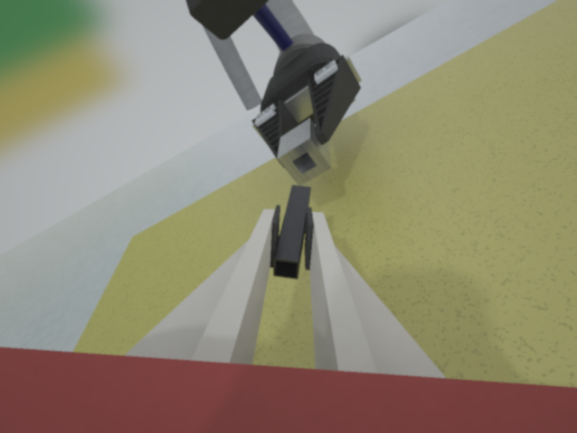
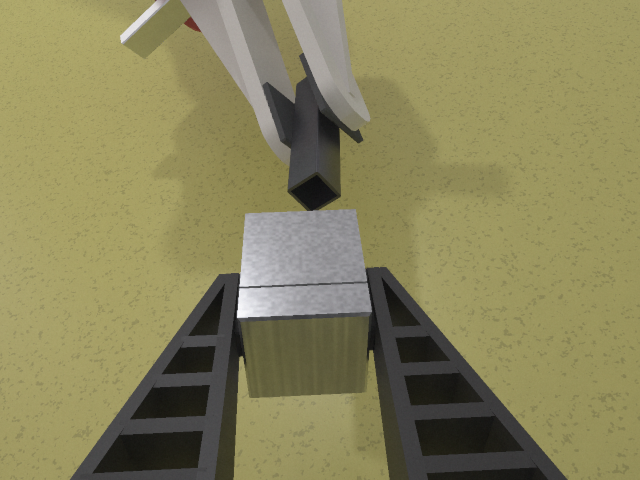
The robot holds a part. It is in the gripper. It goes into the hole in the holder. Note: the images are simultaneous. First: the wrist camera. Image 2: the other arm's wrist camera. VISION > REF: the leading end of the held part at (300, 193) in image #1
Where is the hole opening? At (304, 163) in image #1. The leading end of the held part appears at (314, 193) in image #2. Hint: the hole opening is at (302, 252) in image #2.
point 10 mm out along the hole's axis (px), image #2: (301, 223)
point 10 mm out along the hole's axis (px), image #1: (304, 172)
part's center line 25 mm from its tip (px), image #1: (294, 224)

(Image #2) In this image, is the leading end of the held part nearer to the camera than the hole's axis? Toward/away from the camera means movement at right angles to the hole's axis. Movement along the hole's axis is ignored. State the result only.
no

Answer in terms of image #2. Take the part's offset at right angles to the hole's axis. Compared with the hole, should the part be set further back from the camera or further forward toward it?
Further forward
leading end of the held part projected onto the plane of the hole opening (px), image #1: (301, 169)
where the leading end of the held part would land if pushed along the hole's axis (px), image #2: (318, 259)

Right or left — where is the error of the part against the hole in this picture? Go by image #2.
Right

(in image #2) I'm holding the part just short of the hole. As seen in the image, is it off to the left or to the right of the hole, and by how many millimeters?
To the right, 4 mm
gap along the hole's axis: 25 mm

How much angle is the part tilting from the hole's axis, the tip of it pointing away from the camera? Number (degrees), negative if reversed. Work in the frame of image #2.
4

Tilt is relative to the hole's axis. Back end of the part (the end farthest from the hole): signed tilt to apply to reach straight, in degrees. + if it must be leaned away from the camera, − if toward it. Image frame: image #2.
4°
